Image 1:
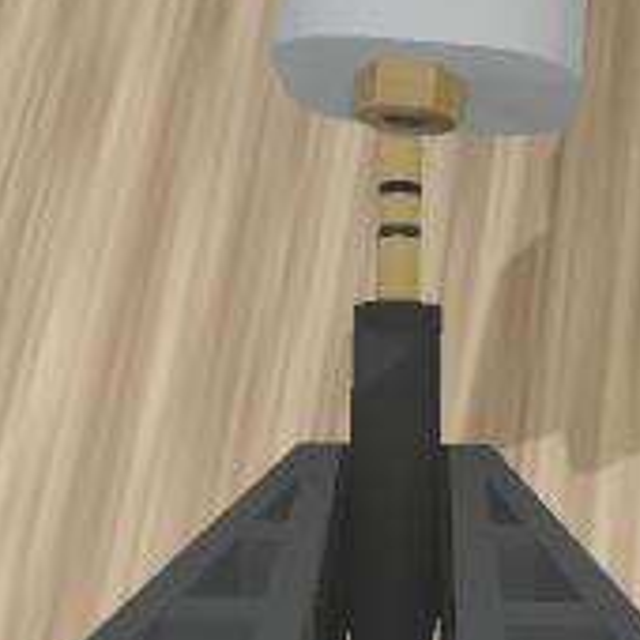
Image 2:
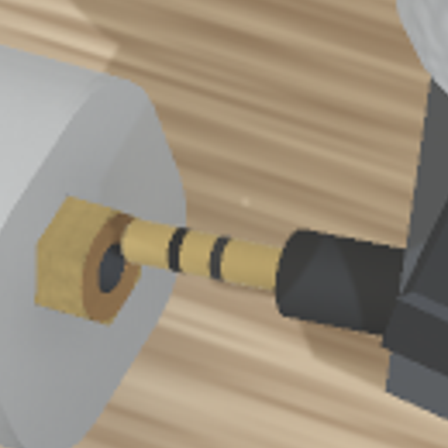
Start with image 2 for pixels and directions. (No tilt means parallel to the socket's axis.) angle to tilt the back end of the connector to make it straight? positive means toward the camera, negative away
+3°

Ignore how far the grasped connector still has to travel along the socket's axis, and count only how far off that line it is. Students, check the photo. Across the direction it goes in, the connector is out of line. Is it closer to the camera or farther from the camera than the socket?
Closer

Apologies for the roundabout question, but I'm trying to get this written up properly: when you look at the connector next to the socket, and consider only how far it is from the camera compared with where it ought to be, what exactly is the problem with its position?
It's too close to the camera

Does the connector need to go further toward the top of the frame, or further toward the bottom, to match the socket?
Further toward the bottom

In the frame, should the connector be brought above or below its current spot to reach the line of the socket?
Below

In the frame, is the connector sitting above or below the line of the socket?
Above

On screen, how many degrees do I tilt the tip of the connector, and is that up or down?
4°, up

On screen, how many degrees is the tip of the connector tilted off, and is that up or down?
4°, down

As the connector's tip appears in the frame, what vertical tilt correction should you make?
Tip tilted up
